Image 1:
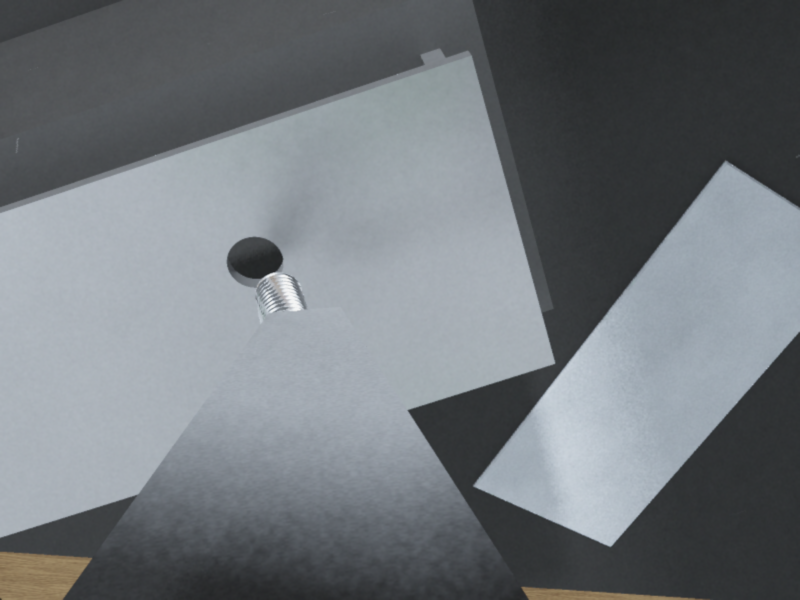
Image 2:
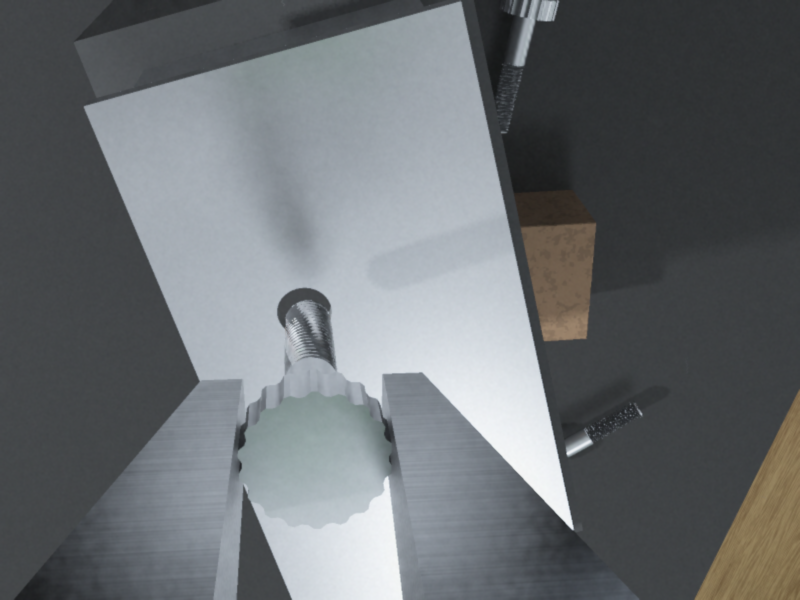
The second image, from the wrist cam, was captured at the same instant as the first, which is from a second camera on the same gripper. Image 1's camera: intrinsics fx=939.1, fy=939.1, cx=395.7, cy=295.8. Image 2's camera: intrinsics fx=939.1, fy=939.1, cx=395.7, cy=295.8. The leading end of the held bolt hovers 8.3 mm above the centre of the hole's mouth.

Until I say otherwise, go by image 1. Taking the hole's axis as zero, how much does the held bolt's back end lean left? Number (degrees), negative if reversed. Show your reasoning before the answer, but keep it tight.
Tip at (278, 292)
10 mm back along its center line: (288, 331)
If it were straight, that would be at (276, 331)
The difference has a component of 11.3 px right
At about 8.69 px/mm, that's 11.3 / 8.69 = 1.3 mm
Its back end leans asin(1.3 / 10) = 7° that way, so its tip points left
Answer: -7
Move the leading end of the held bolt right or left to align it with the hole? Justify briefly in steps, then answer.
Tip at (278, 292), hole at (255, 262)
Gap along the axis ≈ 8.3 mm
Pushed straight in, it lands at (279, 264)
Its miss has a component of 24.1 px right
Scale that way ≈ 7.61 px/mm
Offset = 24.1 / 7.61 = 3.2 mm
Answer: Left
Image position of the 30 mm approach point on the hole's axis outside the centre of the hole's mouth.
(244, 385)
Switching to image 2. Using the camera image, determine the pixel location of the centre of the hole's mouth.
(304, 312)
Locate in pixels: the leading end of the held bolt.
(308, 321)
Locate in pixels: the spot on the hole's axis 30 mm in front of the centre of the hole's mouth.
(306, 443)
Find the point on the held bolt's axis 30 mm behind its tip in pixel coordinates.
(314, 433)
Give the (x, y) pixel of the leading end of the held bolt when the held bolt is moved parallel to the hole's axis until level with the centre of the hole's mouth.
(307, 291)
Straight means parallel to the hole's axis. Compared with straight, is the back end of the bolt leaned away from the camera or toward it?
Toward the camera
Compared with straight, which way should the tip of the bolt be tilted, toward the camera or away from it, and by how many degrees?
Toward the camera, 7°
